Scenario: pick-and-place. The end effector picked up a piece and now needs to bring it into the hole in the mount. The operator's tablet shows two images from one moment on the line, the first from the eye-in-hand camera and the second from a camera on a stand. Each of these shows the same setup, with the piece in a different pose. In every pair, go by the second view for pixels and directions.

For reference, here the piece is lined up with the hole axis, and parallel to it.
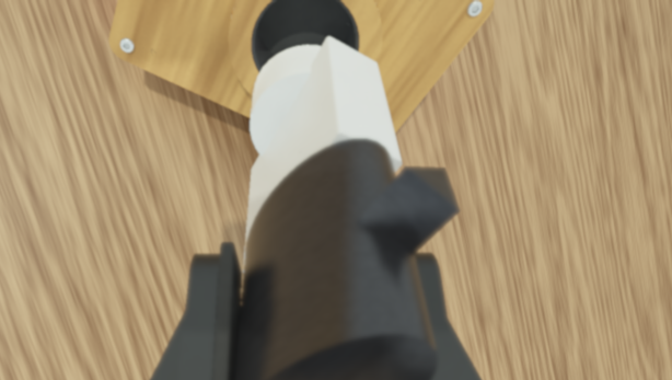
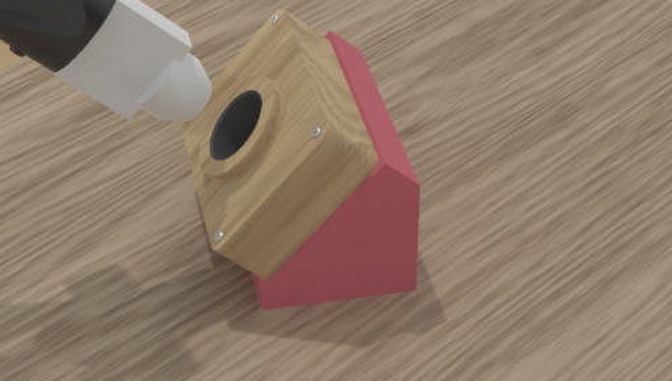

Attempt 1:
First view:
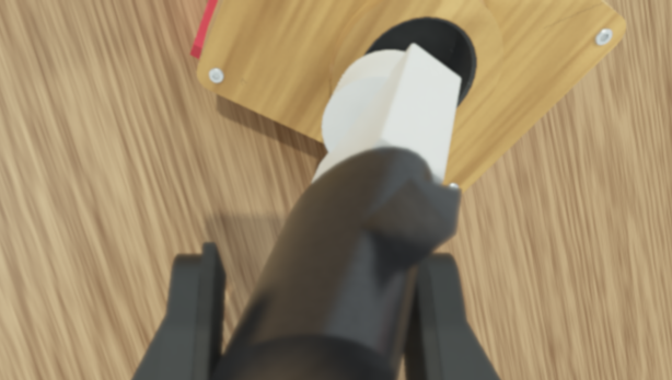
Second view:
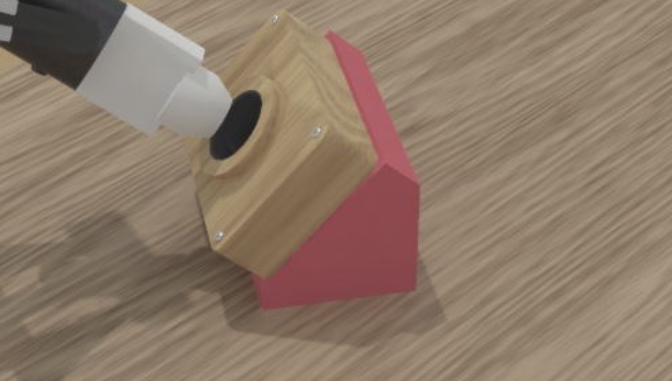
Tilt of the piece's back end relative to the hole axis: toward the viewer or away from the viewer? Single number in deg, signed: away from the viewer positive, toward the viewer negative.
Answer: 18
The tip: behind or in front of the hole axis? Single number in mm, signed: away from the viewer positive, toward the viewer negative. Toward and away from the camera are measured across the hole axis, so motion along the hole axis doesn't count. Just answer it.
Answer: 5.9
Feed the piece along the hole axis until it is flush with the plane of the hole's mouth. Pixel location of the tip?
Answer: [228, 123]

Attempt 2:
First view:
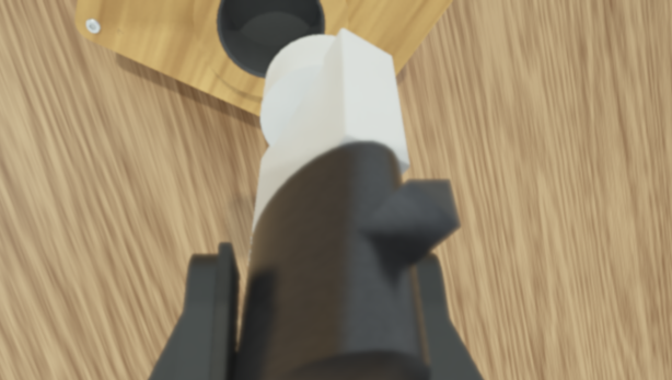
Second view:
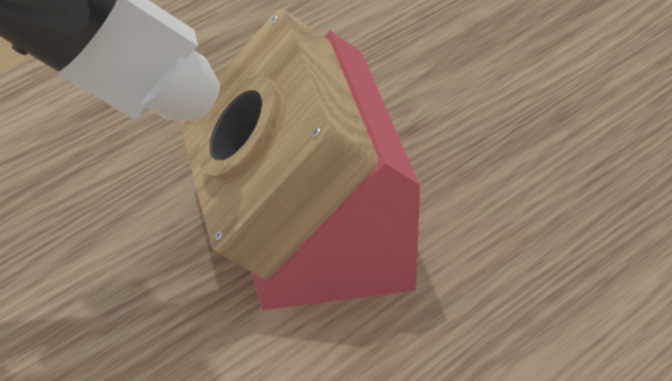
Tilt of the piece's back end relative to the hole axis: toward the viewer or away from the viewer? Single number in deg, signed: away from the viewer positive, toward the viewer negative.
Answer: 3
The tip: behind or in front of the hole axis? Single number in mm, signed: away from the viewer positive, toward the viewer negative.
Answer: -13.4
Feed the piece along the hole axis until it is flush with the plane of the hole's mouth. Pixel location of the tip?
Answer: [250, 129]

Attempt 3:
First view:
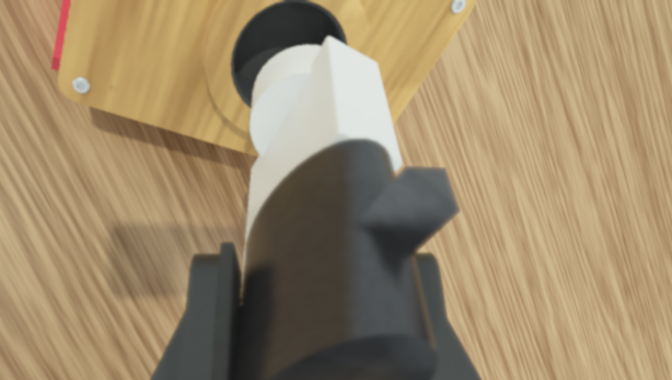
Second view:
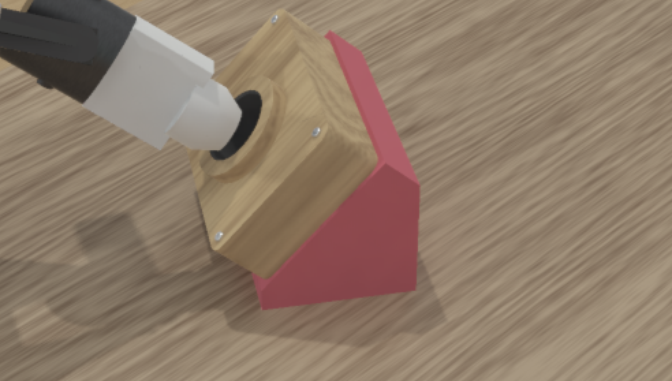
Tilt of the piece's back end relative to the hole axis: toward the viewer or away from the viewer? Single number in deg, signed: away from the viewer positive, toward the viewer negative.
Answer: 13
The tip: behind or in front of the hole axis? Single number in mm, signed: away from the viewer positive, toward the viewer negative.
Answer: -4.0
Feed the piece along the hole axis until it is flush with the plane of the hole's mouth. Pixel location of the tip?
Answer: [235, 134]

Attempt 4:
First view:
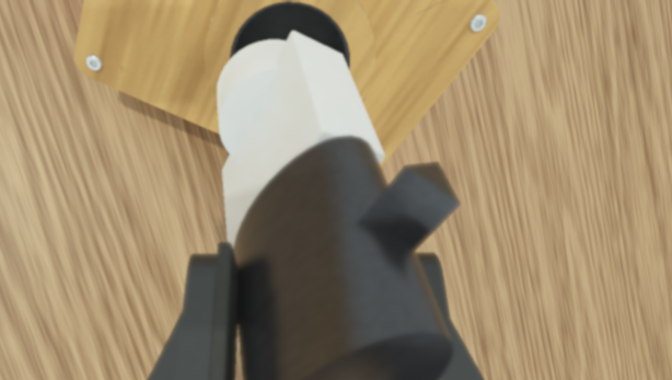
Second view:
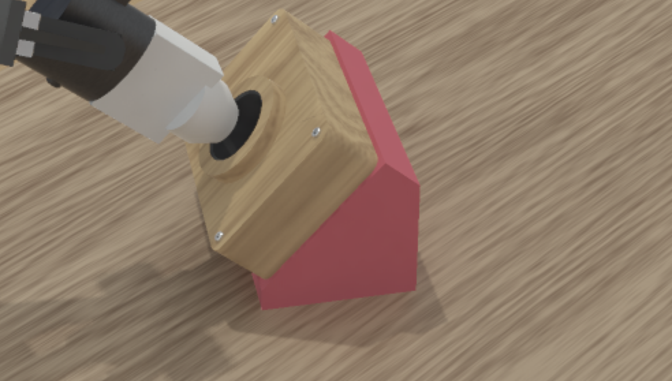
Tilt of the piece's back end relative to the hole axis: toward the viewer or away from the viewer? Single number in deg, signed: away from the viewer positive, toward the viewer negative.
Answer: -8
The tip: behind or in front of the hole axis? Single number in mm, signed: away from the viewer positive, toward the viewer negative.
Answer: 5.6
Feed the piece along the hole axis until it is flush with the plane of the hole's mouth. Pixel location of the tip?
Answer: [227, 125]

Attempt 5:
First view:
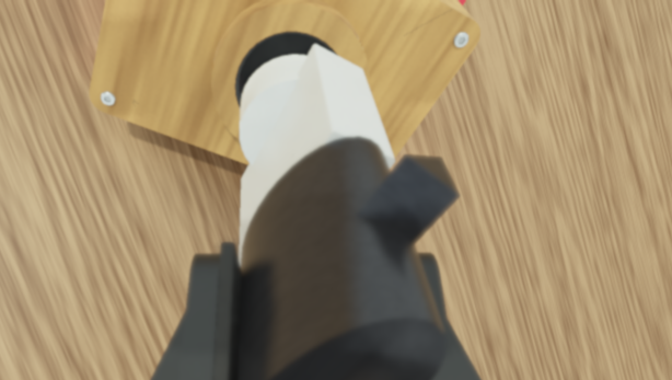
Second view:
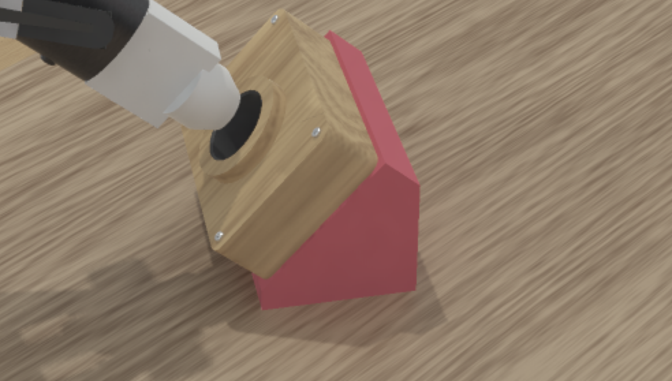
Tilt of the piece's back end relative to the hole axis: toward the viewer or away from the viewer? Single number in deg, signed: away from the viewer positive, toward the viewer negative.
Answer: 0
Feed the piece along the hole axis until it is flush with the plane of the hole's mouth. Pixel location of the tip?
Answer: [239, 118]
